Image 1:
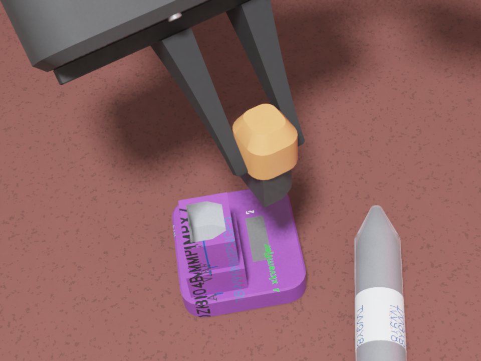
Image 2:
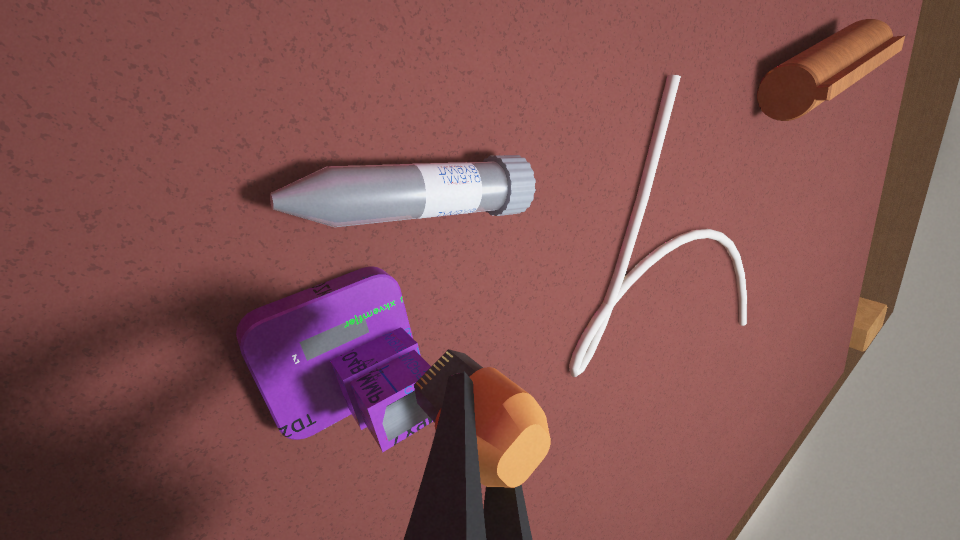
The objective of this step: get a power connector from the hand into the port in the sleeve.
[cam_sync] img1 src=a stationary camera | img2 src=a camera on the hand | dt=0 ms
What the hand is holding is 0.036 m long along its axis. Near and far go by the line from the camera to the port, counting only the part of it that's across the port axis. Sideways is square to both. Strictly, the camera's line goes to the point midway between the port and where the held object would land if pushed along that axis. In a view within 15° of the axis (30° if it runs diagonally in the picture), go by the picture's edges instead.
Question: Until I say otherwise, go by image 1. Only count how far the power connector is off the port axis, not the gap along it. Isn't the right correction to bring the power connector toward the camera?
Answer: No
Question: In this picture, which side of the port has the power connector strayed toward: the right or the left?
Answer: It has strayed toward the right.
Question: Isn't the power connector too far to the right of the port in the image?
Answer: Yes
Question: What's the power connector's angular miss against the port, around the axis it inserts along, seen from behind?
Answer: 22.2 degrees counterclockwise
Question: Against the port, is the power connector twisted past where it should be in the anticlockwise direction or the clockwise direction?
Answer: anticlockwise
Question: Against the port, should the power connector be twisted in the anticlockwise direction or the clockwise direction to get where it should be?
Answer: clockwise
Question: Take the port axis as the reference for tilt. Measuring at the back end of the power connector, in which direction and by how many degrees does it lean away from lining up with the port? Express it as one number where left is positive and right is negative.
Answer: -2.7°
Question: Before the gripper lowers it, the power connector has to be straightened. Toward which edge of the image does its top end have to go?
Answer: Left
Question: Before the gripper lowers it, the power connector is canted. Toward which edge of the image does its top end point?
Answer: Right
